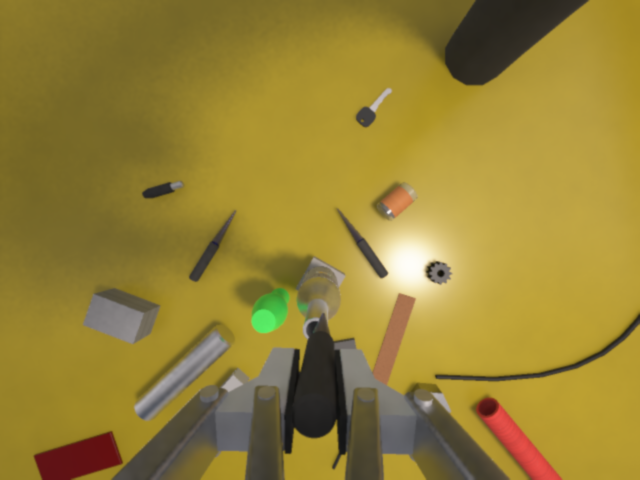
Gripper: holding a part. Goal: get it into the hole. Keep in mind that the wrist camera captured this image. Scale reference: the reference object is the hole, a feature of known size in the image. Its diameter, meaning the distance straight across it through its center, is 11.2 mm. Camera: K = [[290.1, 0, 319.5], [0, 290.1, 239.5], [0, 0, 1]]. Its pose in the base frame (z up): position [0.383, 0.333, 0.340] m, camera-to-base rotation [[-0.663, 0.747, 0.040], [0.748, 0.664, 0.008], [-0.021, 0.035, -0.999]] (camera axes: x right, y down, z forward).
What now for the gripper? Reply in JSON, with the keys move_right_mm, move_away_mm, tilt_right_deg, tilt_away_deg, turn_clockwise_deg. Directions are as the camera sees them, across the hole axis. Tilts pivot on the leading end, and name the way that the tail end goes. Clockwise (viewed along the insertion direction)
{"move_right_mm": -4.0, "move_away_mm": 9.6, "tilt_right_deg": 1, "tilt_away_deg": 1, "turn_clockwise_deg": 0}
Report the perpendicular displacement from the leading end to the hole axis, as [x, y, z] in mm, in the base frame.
[10.0, 2.7, 0.0]
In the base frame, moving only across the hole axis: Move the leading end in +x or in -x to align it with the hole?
+x
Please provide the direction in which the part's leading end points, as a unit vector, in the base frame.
[0.00, 0.02, -1.00]
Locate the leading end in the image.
(323, 314)
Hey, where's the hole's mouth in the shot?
(315, 330)
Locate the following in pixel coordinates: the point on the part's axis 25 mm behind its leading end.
(322, 328)
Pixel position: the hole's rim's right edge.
(325, 330)
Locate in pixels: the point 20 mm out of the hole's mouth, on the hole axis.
(314, 343)
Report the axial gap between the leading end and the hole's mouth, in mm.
0.2
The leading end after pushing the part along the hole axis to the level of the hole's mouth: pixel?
(323, 314)
